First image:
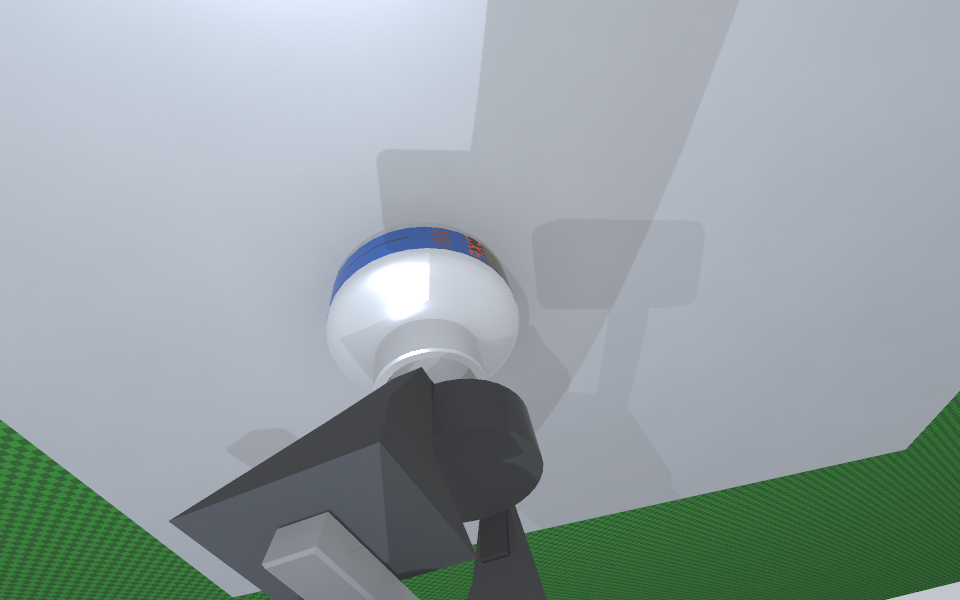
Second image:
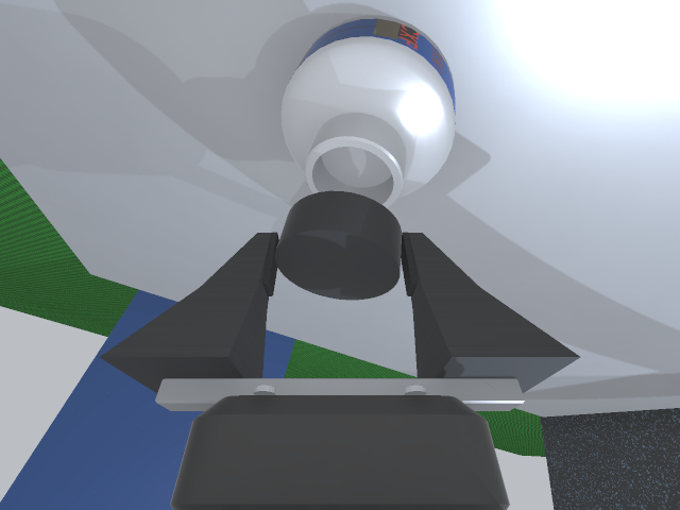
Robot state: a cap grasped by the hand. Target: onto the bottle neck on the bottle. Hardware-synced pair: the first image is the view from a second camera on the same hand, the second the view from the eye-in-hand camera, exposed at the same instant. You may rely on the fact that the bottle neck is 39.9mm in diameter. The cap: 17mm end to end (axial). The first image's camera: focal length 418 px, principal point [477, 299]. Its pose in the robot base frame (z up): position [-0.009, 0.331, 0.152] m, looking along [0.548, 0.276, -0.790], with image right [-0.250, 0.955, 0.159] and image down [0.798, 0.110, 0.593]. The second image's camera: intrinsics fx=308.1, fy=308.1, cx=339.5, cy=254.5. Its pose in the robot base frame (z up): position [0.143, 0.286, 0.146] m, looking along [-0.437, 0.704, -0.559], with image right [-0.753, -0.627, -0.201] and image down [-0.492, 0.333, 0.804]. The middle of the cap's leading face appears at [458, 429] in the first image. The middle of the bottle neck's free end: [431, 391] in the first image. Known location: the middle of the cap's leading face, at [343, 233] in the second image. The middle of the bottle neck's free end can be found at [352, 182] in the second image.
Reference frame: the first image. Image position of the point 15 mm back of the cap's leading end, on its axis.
[464, 473]

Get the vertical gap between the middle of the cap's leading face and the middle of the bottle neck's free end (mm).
20 mm

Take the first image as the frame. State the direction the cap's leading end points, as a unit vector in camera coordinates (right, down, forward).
[-0.14, -0.56, 0.82]

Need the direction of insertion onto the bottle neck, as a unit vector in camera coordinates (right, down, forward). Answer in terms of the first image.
[-0.16, -0.59, 0.79]

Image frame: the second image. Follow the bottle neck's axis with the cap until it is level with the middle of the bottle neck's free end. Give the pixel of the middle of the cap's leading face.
[352, 197]

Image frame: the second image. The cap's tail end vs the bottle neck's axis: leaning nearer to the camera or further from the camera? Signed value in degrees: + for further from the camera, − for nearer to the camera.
-0.5

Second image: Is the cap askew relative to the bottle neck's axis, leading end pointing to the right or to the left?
Left

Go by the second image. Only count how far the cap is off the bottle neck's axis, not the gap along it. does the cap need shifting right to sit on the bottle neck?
no

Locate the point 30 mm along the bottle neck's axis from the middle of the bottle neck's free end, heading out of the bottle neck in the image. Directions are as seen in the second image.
[336, 241]

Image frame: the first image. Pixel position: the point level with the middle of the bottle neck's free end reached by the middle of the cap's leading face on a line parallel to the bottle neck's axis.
[451, 381]

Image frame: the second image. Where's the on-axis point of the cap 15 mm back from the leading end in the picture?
[337, 265]

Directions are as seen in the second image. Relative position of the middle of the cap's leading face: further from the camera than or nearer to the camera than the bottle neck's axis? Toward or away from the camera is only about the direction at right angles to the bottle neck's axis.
Further

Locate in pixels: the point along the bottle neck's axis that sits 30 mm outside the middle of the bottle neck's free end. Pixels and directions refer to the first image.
[439, 470]

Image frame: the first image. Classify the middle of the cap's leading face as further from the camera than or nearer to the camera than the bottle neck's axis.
Nearer

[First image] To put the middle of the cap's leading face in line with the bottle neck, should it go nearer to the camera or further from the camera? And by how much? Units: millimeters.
Further, 4 mm
